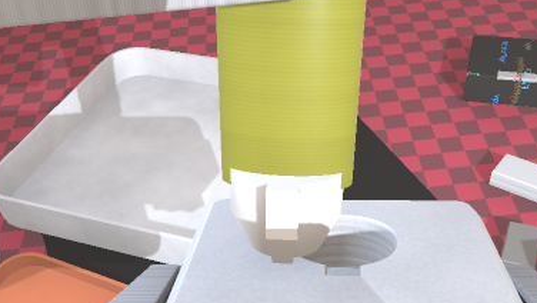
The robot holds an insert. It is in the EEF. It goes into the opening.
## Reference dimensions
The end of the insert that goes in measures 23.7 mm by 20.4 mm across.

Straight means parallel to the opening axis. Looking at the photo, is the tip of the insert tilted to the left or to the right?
To the left.
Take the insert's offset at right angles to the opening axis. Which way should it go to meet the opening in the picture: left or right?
Right
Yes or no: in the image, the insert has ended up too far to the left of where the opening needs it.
Yes
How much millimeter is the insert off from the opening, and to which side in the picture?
11 mm to the left
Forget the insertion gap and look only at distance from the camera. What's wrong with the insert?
Too close to the camera.
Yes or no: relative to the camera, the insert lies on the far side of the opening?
No
